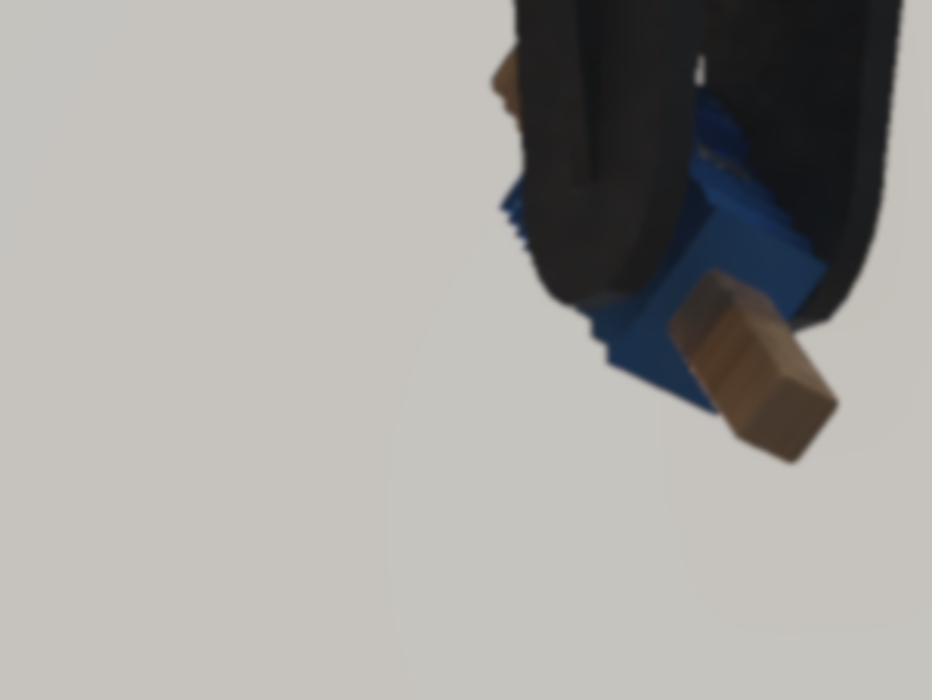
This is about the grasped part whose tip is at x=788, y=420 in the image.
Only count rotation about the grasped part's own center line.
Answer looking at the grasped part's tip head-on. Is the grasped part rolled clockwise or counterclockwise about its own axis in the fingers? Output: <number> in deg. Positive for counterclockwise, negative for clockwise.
-17
